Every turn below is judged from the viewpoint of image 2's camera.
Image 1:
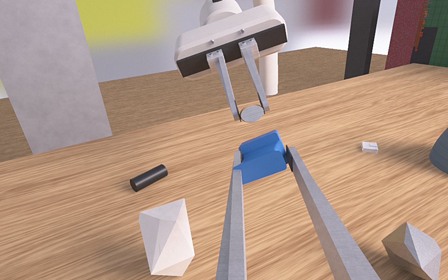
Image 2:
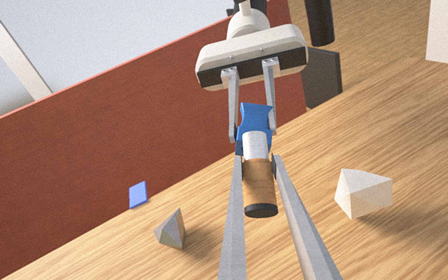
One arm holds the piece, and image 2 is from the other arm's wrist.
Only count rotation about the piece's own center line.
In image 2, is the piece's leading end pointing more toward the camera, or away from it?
toward
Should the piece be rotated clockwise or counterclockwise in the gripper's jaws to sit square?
counterclockwise
